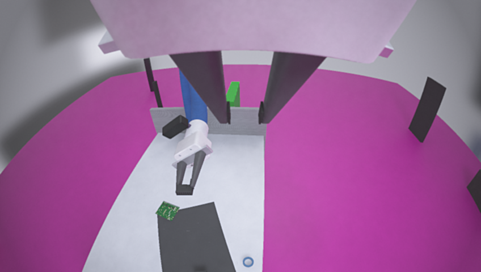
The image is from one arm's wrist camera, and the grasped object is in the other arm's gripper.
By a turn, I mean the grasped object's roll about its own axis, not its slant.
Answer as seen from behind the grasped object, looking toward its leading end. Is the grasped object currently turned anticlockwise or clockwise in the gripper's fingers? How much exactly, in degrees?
Anticlockwise, 31 degrees
